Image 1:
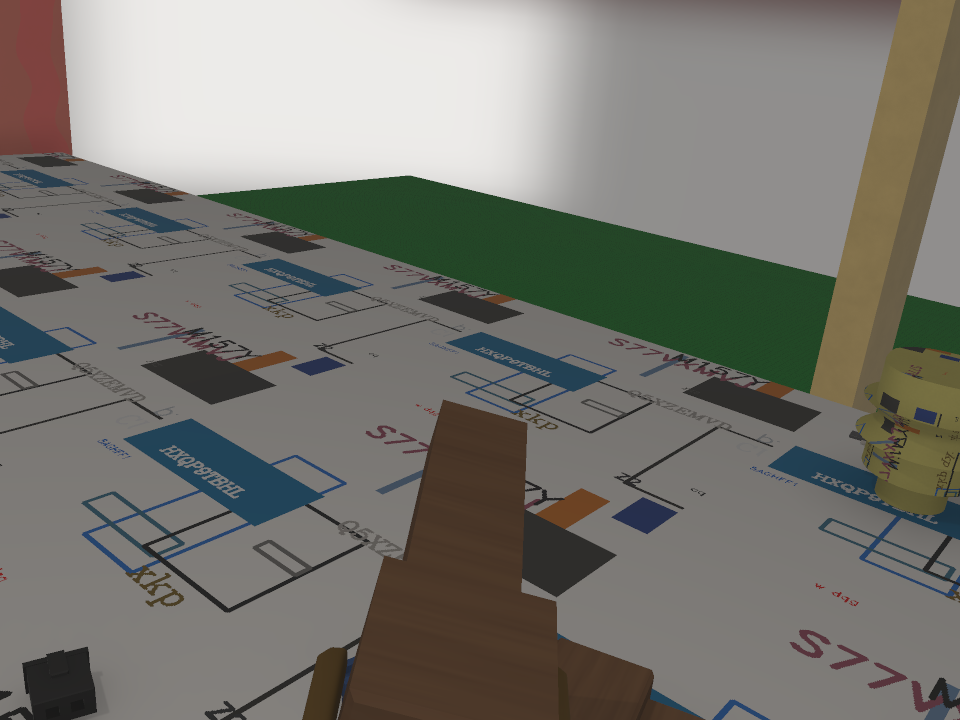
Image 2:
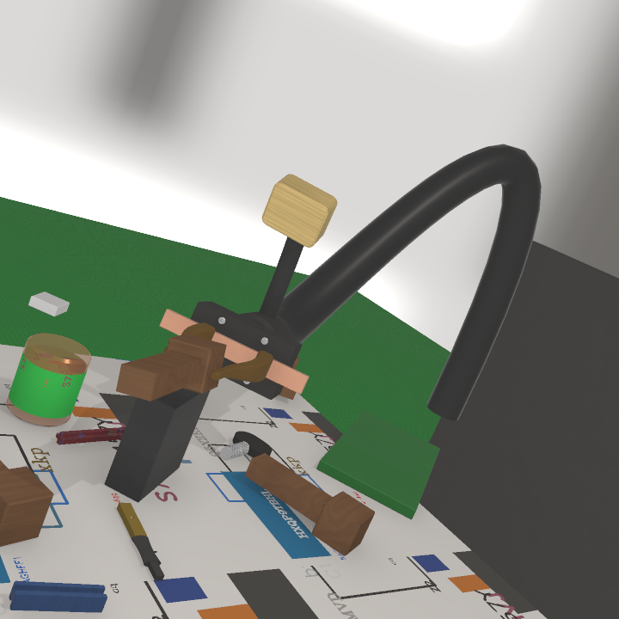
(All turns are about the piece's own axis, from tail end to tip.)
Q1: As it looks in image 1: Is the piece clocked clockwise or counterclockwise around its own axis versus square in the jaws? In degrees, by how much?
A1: 11° clockwise
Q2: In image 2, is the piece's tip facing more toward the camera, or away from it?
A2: toward
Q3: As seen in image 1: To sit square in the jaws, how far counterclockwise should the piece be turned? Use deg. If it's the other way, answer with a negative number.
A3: +11
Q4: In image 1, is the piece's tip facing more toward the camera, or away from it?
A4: away
